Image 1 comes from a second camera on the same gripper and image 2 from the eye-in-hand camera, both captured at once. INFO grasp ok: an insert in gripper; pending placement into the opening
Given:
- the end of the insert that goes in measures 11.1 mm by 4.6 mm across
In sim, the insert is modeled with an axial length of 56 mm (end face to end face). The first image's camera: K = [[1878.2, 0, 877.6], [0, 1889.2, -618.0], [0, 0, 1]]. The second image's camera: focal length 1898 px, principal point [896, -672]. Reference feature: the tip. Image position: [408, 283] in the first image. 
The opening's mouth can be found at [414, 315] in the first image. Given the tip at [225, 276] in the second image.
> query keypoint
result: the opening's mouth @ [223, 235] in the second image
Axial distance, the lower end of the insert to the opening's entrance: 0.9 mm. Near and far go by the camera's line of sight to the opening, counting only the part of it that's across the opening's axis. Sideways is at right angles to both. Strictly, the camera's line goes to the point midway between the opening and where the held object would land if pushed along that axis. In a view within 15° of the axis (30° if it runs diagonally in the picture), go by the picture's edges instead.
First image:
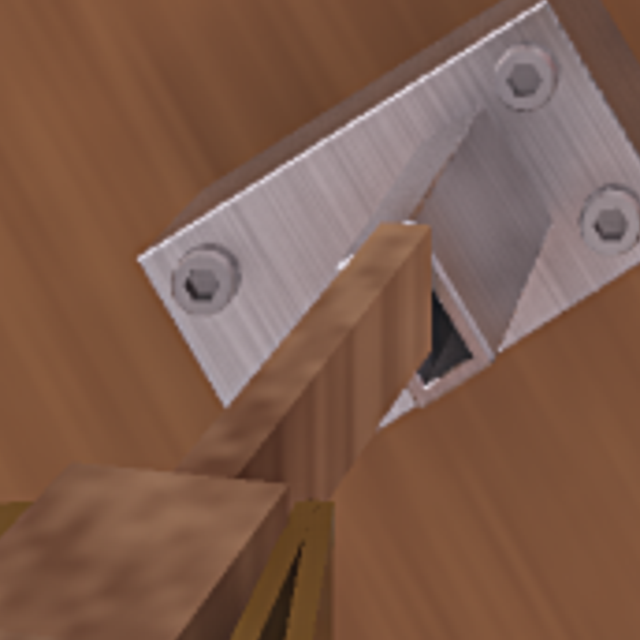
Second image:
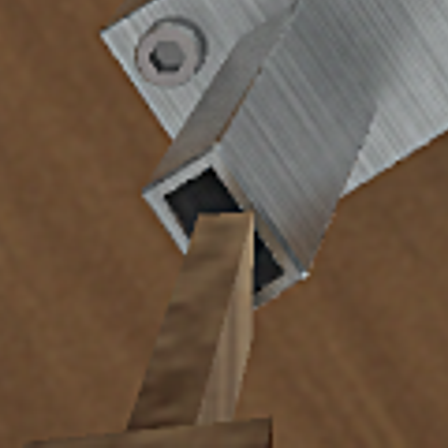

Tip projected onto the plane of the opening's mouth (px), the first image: [410, 279]
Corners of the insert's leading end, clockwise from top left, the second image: [204, 218], [249, 214], [246, 333], [202, 338]

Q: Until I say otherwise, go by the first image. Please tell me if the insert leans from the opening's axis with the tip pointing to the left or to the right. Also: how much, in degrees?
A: 5° right

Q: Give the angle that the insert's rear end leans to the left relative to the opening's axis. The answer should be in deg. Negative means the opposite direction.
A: 5

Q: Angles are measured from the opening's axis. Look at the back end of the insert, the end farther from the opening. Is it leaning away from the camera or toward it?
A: Away

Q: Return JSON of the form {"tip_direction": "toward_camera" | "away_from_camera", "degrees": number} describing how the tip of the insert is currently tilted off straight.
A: {"tip_direction": "toward_camera", "degrees": 8}
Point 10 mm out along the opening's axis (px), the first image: [385, 369]

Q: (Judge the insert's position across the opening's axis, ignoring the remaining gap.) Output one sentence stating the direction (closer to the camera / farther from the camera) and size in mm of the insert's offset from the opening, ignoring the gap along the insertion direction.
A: The insert is 2.5 mm closer to the camera.

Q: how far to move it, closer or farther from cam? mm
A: farther, 2.5 mm

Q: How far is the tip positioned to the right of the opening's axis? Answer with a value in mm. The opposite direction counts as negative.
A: -1.9

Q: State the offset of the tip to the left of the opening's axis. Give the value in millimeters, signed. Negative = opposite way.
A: 1.9
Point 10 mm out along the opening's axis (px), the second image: [189, 300]
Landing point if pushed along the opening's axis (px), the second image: [228, 270]
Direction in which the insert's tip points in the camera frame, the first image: [0.14, -0.03, 0.99]

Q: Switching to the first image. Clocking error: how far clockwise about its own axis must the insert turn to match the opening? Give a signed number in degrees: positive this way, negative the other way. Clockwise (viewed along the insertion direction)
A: -33

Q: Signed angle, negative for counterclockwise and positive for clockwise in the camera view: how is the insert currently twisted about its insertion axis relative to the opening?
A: 33°
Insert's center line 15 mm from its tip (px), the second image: [201, 362]

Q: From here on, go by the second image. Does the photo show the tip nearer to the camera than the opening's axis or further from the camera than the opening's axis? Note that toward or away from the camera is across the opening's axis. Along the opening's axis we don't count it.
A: Further

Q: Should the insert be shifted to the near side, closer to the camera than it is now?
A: Yes

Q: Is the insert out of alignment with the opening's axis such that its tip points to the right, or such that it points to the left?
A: Left

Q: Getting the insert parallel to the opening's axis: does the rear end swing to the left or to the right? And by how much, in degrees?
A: 5° left
